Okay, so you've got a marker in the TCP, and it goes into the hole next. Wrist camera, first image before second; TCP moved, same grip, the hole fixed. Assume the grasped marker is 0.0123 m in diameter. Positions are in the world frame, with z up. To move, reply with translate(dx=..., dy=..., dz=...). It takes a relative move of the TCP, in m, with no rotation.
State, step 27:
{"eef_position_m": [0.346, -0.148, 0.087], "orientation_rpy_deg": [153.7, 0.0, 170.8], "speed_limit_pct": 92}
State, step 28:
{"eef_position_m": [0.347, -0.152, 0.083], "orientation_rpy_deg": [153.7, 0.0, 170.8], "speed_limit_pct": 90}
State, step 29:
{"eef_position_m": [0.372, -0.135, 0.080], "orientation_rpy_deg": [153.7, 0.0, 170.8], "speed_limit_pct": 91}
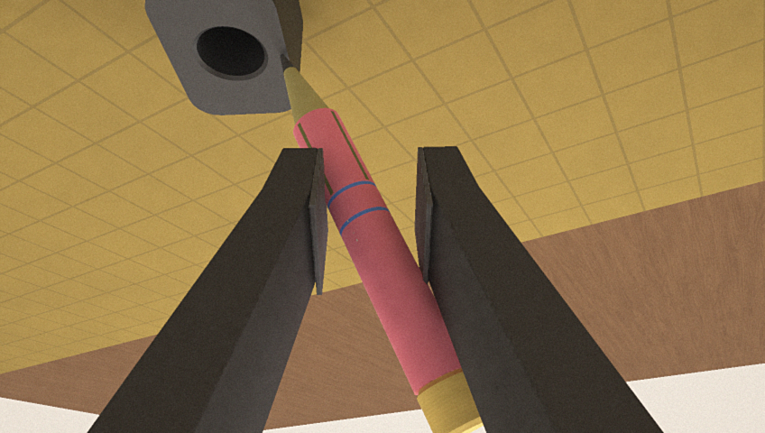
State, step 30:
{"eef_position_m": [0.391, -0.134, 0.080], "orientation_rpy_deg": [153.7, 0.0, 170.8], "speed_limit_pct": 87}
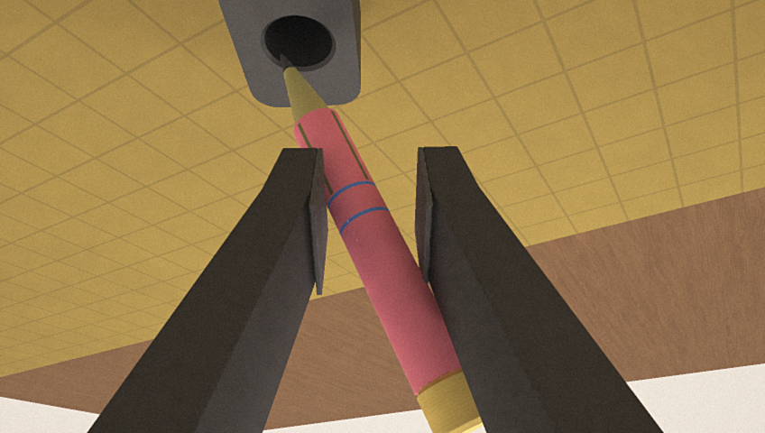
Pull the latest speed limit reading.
87%
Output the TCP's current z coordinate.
0.080
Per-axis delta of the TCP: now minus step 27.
[0.045, 0.014, -0.007]
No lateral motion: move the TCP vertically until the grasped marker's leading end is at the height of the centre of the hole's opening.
translate(dx=0.000, dy=0.000, dz=0.000)
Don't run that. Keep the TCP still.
translate(dx=0.000, dy=0.000, dz=0.000)
